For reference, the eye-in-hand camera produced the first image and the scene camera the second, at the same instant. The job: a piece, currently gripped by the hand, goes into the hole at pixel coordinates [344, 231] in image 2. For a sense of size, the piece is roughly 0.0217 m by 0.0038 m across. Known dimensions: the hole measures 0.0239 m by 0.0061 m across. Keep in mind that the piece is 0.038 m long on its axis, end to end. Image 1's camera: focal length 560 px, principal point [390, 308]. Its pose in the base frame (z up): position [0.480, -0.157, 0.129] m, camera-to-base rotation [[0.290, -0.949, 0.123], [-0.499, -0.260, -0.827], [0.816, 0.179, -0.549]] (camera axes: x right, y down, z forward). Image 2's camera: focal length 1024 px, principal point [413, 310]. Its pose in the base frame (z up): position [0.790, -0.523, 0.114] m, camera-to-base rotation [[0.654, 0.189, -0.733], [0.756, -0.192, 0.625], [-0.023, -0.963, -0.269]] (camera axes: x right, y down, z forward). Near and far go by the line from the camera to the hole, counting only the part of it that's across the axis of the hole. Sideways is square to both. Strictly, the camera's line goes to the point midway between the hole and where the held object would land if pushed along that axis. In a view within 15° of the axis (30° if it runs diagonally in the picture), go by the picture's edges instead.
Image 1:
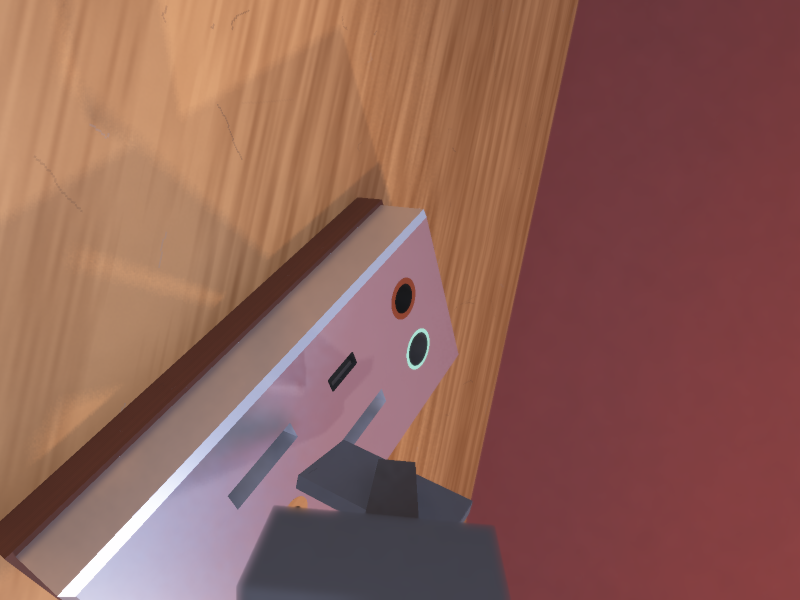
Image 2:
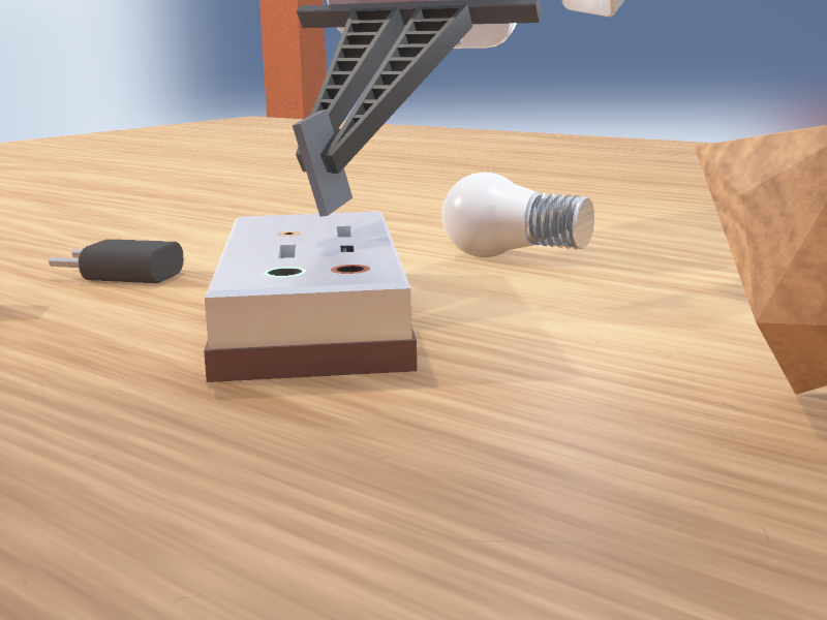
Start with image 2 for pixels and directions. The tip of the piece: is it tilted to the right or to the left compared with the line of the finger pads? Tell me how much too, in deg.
Right, 10°
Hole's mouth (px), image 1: [264, 464]
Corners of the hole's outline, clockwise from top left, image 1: [290, 422], [297, 436], [237, 509], [227, 496]
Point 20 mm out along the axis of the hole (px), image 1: [323, 492]
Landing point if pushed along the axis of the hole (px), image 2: [338, 235]

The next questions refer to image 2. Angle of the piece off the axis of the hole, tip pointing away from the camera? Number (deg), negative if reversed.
4

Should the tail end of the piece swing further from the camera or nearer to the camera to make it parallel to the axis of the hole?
Further
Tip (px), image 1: [320, 462]
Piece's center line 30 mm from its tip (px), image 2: [315, 136]

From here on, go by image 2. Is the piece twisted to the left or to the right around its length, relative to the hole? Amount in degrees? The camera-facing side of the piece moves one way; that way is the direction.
Left, 31°
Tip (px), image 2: [336, 207]
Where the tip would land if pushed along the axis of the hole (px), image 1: [288, 447]

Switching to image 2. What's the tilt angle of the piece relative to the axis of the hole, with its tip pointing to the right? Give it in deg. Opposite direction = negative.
14

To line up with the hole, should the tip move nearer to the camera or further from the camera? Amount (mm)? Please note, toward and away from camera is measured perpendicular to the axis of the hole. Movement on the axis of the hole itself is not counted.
Further, 8.0 mm
